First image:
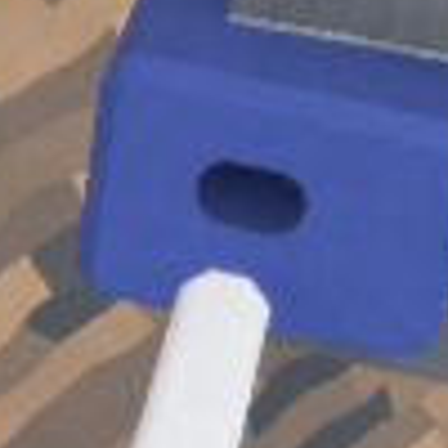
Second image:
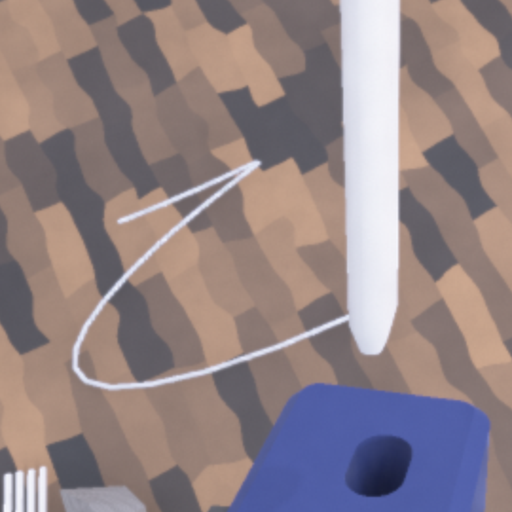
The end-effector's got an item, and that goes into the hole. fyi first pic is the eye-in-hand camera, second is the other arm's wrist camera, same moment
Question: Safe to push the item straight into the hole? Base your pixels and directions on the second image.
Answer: Yes. It's lined up and straight, so push it straight in.
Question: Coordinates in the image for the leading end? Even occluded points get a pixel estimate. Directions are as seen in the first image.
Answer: (228, 286)
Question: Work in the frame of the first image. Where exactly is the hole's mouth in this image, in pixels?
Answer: (250, 198)
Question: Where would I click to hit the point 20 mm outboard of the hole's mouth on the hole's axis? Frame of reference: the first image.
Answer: (227, 289)
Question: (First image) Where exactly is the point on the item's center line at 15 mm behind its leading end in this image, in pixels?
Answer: (208, 361)
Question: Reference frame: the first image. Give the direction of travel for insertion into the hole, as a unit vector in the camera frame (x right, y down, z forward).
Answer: [0.09, -0.57, 0.82]
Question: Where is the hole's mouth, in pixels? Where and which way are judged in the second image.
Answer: (379, 464)
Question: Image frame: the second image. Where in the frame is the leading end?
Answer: (373, 342)
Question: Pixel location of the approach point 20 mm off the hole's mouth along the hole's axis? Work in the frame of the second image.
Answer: (377, 332)
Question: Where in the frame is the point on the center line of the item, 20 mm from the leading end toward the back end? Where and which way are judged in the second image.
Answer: (372, 185)
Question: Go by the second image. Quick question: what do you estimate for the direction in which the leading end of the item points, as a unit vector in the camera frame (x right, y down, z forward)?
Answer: [-0.06, 0.85, 0.52]
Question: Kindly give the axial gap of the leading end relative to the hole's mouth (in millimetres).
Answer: 19 mm
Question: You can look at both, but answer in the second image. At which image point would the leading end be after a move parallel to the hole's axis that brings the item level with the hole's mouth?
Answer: (376, 464)
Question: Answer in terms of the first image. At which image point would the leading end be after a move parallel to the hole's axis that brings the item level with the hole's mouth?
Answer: (250, 202)
